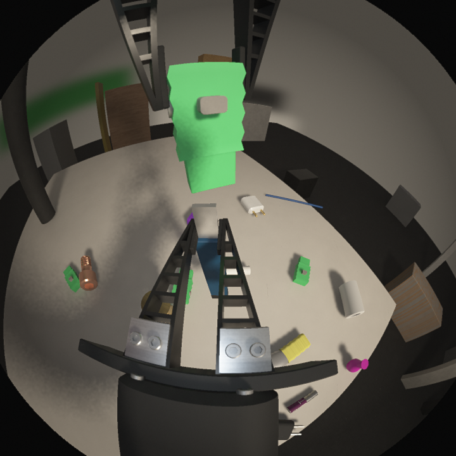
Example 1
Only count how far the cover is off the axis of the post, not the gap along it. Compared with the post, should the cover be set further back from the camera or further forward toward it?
Further forward

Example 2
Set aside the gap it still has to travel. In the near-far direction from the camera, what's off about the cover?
It's too far from the camera.

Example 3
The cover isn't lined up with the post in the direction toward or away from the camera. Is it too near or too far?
Too far

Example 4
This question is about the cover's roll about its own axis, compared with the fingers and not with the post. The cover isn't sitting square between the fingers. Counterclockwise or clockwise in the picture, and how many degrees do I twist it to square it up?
Counterclockwise, 8.7°

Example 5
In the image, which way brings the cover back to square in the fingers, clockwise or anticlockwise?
anticlockwise

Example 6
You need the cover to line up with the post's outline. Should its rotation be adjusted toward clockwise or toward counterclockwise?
It should be adjusted toward clockwise.

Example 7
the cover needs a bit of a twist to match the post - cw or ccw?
cw

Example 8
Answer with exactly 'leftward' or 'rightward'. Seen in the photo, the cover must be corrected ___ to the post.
leftward

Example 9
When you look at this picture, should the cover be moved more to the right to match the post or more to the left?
left

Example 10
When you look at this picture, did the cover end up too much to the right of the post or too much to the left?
right
